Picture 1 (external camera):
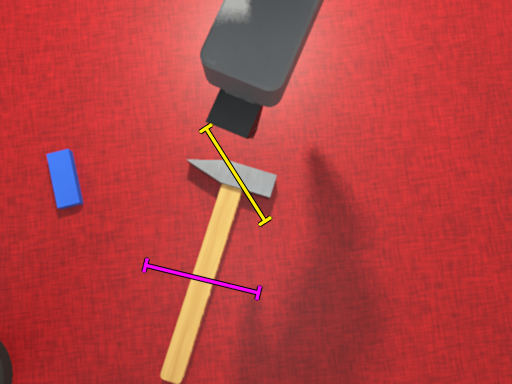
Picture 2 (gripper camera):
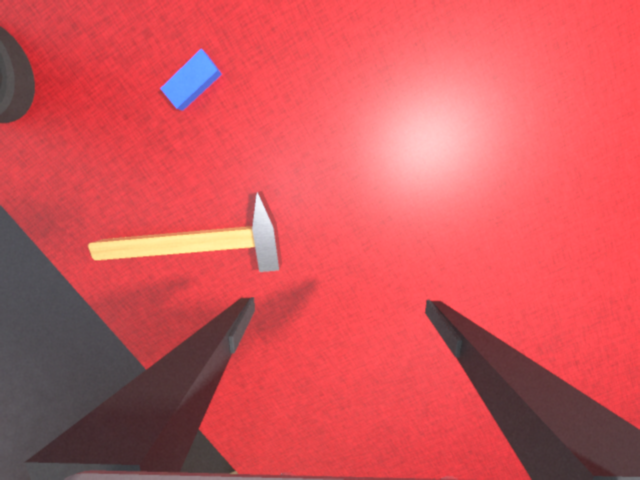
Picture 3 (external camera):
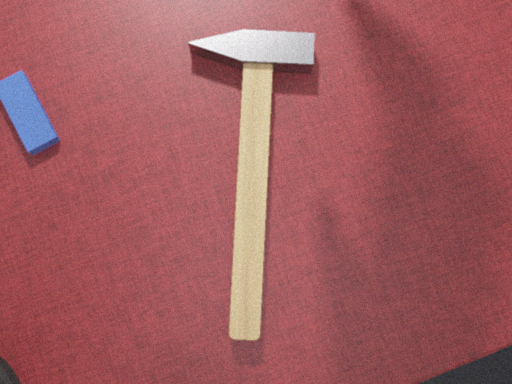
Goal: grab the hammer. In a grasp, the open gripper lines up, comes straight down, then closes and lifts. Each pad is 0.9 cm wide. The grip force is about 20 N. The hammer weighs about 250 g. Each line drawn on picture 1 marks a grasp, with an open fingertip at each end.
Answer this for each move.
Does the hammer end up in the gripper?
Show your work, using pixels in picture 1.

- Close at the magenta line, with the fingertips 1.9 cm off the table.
Open fingertips: (145, 265) and (258, 292)
Way in: clear.
Between the pads: nothing. They close 0.3 cm short of it.
Answer: No.
